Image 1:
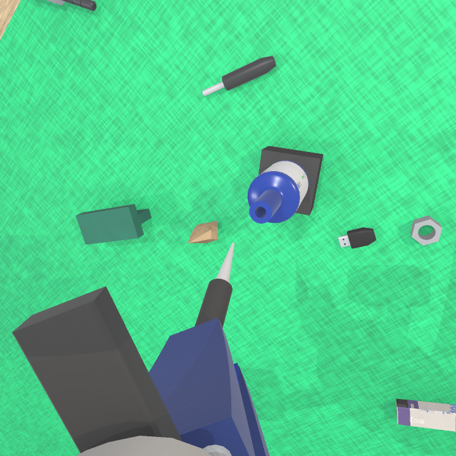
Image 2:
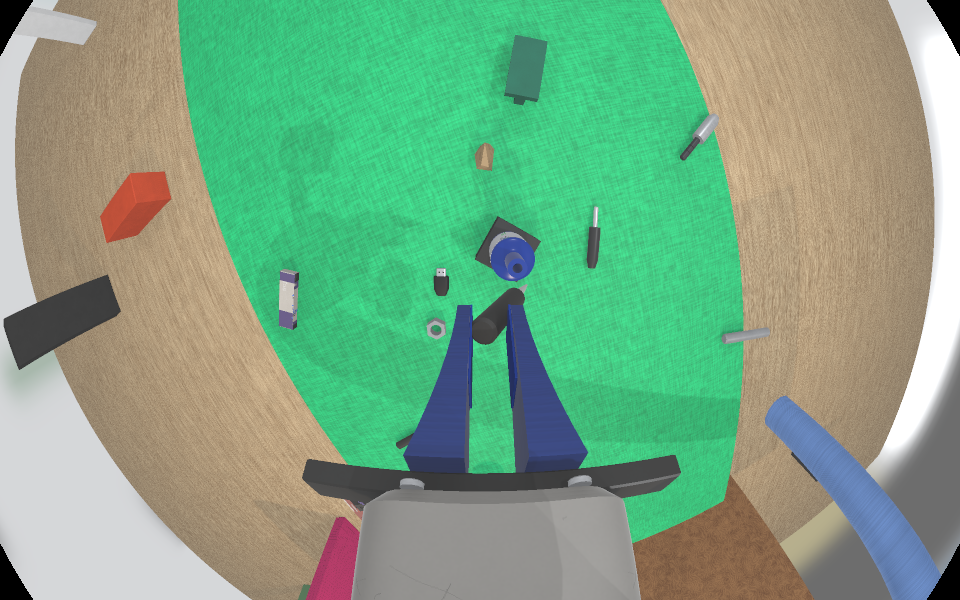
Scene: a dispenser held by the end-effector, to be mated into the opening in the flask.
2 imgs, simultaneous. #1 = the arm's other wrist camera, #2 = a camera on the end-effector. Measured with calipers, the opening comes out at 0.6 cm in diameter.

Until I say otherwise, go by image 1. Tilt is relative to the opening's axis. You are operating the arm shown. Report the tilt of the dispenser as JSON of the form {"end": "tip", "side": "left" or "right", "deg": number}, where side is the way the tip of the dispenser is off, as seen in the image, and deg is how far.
{"end": "tip", "side": "left", "deg": 6.4}

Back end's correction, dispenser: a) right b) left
b

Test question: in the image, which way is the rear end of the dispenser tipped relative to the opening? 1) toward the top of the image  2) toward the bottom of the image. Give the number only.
2

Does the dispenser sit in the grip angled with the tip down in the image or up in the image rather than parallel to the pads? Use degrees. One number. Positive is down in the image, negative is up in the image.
-19.5
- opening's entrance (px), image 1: (260, 212)
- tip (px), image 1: (233, 243)
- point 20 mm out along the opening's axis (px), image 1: (249, 224)
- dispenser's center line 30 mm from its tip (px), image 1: (216, 299)
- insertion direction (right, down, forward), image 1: [0.32, -0.32, 0.89]
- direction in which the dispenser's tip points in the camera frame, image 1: [0.20, -0.61, 0.76]
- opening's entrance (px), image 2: (517, 268)
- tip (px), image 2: (526, 285)
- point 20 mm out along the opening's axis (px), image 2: (521, 276)
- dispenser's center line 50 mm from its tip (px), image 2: (495, 317)
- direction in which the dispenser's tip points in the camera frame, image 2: [0.33, -0.26, 0.91]
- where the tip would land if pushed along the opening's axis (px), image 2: (516, 266)
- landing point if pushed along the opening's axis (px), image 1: (259, 213)
